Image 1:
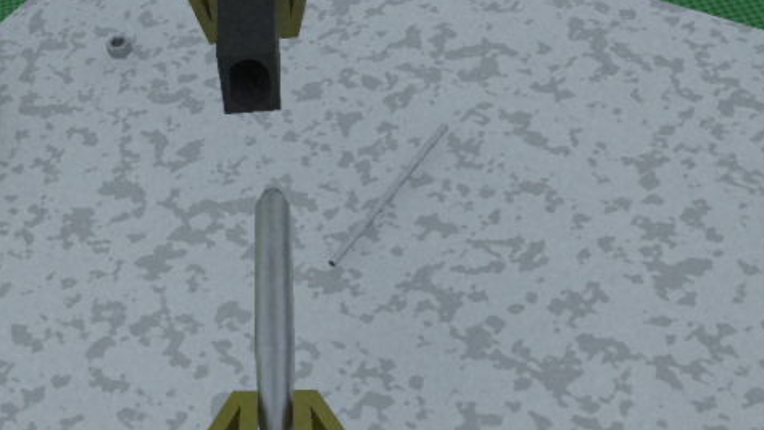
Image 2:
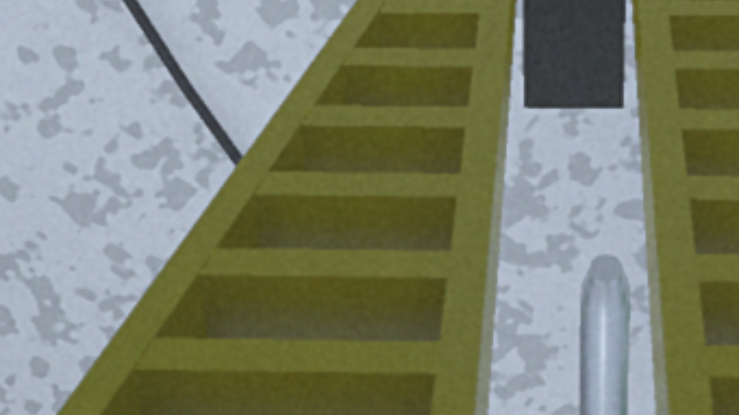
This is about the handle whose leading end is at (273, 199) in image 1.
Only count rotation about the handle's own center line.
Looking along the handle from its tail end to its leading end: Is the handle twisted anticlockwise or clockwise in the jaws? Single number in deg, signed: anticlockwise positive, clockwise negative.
7
